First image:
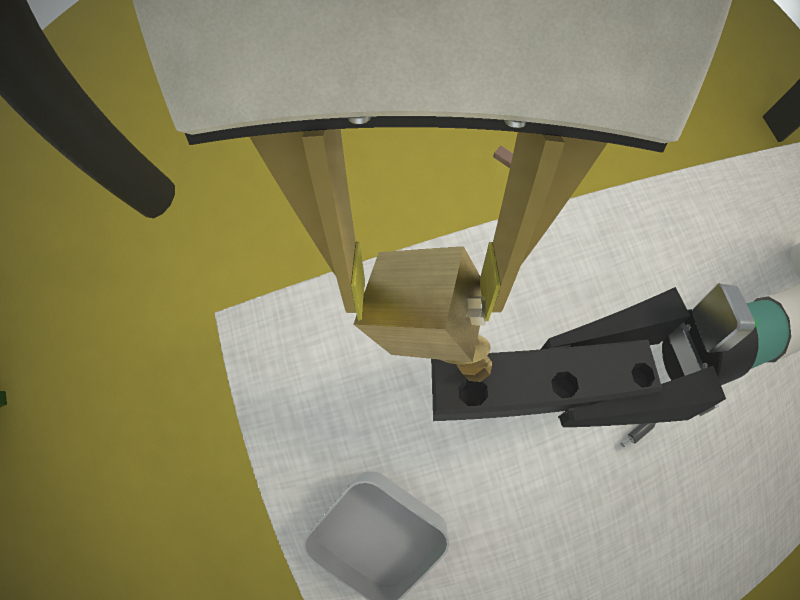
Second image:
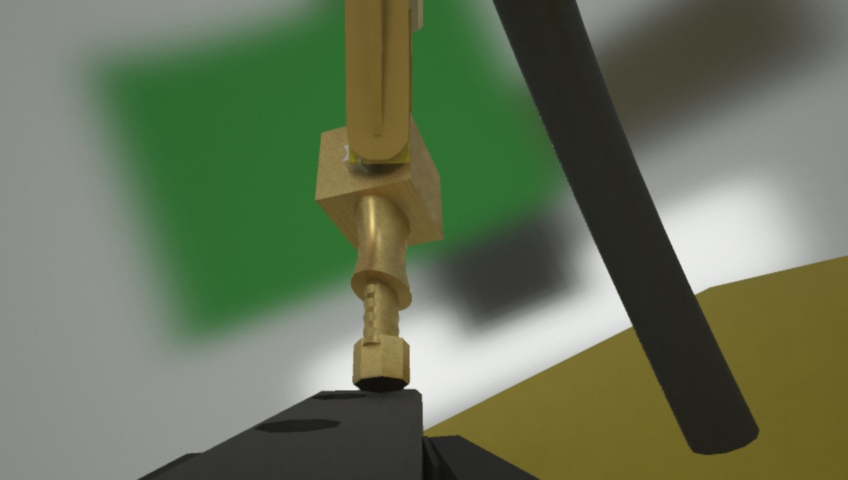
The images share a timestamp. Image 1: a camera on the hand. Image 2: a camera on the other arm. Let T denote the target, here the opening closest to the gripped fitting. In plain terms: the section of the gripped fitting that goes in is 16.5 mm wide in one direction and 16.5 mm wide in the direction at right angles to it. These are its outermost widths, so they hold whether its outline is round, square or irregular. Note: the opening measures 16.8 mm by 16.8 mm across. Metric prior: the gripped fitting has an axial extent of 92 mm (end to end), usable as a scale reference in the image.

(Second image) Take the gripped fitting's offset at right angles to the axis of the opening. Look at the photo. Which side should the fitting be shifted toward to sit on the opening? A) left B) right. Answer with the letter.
A
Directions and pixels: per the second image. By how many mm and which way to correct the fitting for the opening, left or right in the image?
12.8 mm left
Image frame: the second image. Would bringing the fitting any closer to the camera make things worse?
Yes
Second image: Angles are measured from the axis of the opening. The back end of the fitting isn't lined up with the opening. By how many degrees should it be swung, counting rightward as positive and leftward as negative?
-2°
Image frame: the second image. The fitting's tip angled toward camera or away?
toward
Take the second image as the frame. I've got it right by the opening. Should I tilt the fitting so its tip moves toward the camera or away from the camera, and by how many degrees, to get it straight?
Tip away from the camera, 22°
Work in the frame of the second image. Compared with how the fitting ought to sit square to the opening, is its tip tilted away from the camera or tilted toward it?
Toward it
